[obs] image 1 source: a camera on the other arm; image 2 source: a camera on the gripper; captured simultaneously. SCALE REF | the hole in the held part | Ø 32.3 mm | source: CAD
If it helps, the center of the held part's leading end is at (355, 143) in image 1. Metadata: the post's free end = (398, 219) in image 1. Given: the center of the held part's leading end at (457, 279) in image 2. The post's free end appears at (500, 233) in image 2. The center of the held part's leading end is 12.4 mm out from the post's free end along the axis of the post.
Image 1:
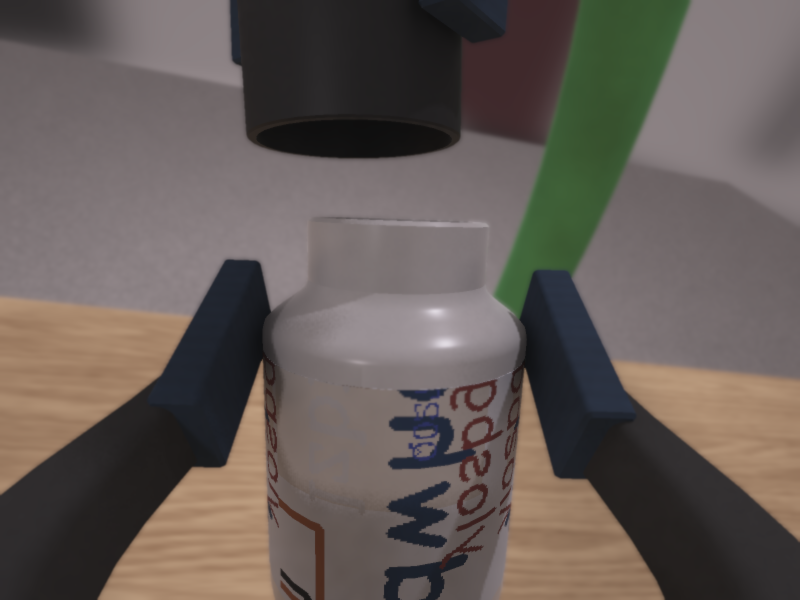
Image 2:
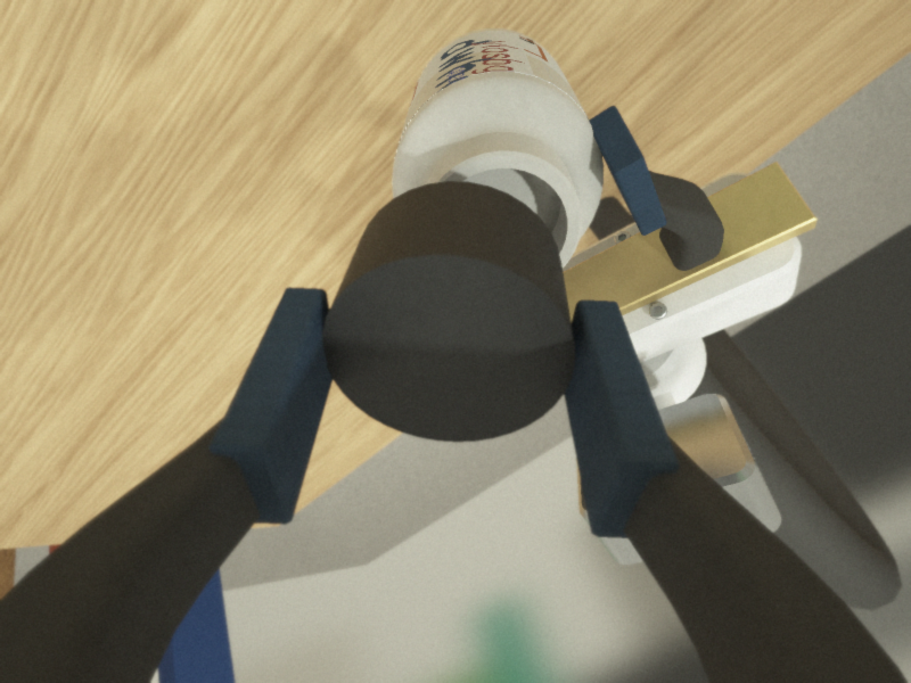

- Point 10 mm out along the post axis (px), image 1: (400, 157)
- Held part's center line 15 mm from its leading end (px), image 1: (353, 46)
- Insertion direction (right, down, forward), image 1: [-0.03, 0.98, 0.20]
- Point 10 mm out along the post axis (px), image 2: (503, 262)
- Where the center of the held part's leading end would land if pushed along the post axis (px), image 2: (458, 242)
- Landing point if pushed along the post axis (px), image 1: (355, 217)
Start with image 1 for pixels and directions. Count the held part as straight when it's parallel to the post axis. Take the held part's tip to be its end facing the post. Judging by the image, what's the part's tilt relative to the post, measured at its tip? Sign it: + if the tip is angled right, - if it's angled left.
2°
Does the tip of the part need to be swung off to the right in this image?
No.
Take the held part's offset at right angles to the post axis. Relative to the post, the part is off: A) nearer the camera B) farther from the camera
B
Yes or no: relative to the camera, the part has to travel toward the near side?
Yes
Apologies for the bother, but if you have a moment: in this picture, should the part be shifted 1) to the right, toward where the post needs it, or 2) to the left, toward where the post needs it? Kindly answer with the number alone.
1
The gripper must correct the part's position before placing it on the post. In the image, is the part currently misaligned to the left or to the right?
To the left
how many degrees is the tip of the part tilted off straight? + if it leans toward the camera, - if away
+2°
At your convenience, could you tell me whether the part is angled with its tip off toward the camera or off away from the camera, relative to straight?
Toward
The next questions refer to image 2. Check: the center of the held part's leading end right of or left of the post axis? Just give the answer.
Left
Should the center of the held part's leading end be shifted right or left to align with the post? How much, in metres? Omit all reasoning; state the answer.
0.008 m right
